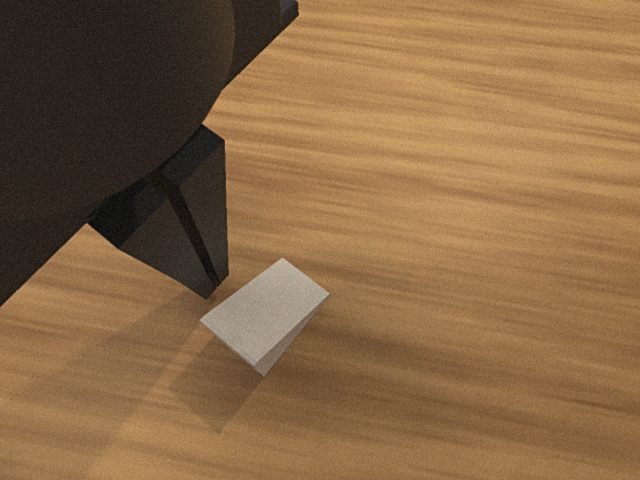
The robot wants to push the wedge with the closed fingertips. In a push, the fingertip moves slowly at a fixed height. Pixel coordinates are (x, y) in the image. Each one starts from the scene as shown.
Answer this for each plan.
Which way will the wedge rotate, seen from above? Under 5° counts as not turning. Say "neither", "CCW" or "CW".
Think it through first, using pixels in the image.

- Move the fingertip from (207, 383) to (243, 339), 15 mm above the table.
Center of mass: (261, 321)
The line of the push goes through the center of mass.
That leaves almost no lever to turn it.
Answer: neither

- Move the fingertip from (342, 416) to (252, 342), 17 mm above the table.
Center of mass: (261, 321)
Looking along the push, its line passes 10 mm left of the center of mass.
Pushing on the left turns it clockwise.
Answer: CW
